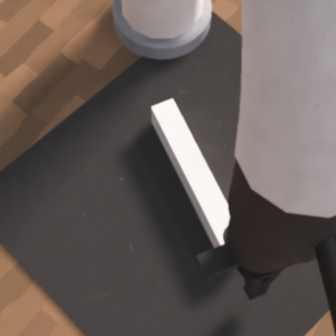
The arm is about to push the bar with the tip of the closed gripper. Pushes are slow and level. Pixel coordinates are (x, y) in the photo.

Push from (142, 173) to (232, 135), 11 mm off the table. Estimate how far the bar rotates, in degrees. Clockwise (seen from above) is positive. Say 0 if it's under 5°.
44
